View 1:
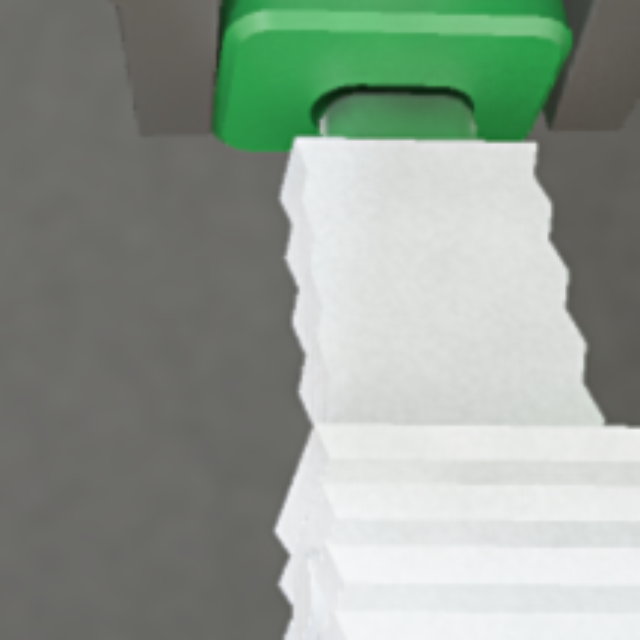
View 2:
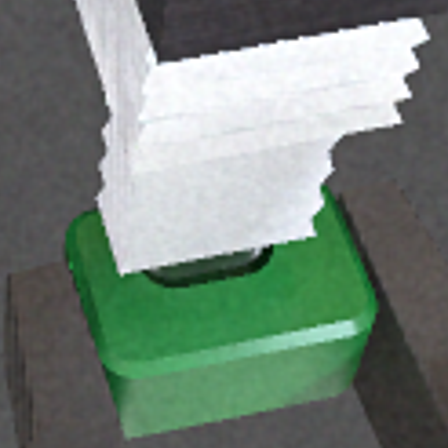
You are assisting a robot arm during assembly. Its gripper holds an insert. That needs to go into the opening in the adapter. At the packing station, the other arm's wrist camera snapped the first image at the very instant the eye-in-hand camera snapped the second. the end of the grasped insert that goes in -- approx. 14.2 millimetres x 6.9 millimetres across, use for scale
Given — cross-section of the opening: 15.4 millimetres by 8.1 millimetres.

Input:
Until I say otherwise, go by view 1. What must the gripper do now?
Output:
It's lined up and straight, so guide it straight in.
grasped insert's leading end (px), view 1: x=395, y=115
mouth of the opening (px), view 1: x=391, y=111
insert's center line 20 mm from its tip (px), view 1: x=427, y=304
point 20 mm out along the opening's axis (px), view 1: x=422, y=300
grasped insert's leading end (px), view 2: x=199, y=246
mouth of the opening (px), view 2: x=204, y=249
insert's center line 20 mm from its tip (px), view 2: x=216, y=147
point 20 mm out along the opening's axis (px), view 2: x=222, y=149
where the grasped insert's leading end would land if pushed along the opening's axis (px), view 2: x=199, y=246
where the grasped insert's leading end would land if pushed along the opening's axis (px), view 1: x=395, y=114
